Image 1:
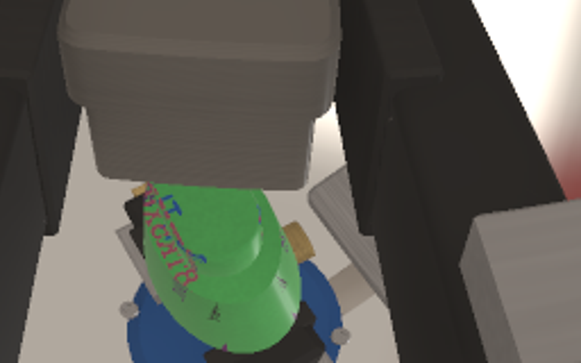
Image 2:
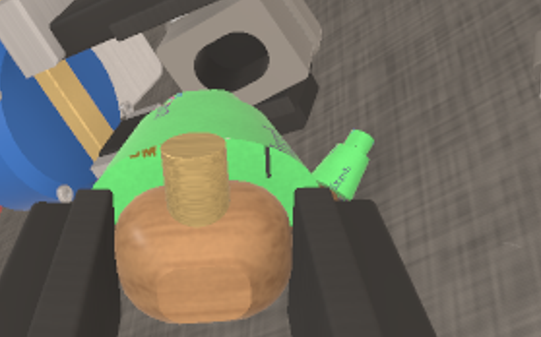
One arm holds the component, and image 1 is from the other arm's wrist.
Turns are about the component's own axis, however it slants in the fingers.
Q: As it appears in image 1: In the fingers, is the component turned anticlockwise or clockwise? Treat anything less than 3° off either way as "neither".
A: clockwise
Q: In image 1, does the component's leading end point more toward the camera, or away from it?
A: toward
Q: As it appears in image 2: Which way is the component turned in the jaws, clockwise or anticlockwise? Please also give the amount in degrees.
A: anticlockwise, 4°
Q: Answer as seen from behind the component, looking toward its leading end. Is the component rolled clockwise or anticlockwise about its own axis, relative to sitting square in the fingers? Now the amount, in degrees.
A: anticlockwise, 4°
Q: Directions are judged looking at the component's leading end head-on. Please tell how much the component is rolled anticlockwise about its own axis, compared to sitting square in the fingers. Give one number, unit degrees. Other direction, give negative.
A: -4
